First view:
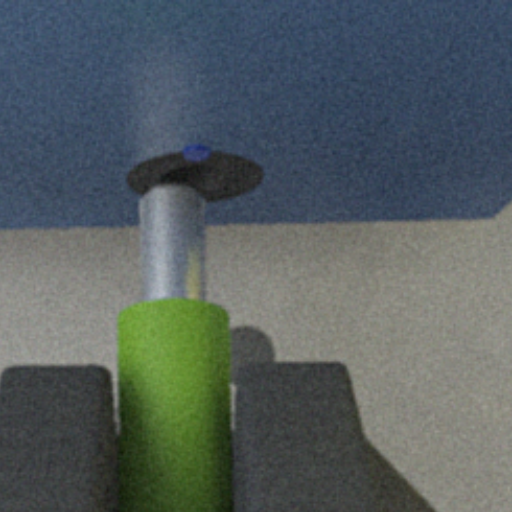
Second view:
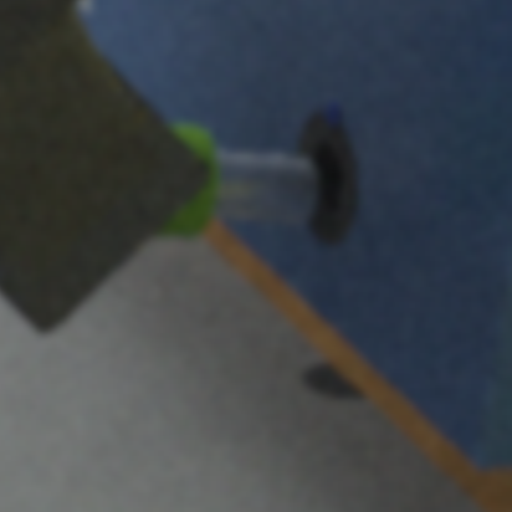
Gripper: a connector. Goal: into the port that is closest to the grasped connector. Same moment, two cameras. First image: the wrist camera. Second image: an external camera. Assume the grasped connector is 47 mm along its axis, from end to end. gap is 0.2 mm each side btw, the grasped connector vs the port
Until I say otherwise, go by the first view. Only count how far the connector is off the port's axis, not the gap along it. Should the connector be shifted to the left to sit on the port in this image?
No
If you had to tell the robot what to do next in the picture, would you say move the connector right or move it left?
I'd say move it right.
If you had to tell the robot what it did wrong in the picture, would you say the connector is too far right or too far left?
I'd say it's too far left.
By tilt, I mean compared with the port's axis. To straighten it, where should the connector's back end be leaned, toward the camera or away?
It should be leaned away from the camera.
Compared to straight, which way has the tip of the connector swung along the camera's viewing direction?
Away from the camera
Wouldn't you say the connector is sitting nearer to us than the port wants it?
No
